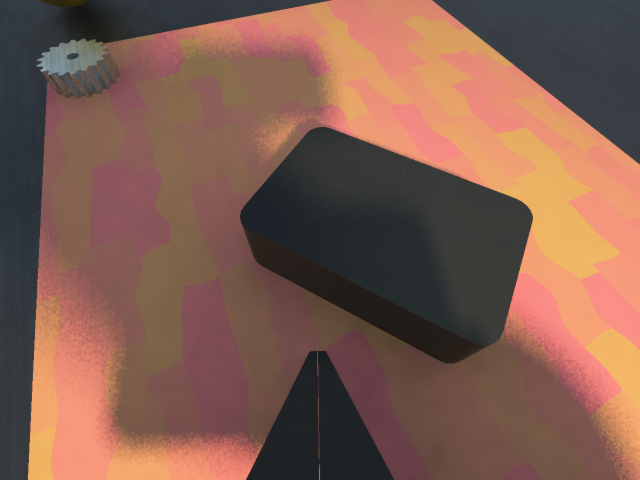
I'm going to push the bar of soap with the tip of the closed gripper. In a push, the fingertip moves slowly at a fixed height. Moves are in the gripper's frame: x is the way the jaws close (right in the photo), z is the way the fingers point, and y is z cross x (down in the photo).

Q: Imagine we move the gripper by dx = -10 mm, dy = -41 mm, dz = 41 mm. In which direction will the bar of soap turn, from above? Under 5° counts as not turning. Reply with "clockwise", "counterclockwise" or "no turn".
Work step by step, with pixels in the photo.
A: The push goes from (317, 356) to (291, 207).
In the photo, it goes mostly up.
The center of mass is at (380, 233).
The push's line passes left of the center of mass.
Pushing up, left of the center of mass, turns it clockwise.
Answer: clockwise

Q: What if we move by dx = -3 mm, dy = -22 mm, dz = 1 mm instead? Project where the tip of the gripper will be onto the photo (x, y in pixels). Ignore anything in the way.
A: (305, 288)

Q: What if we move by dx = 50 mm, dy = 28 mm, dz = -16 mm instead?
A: (494, 476)
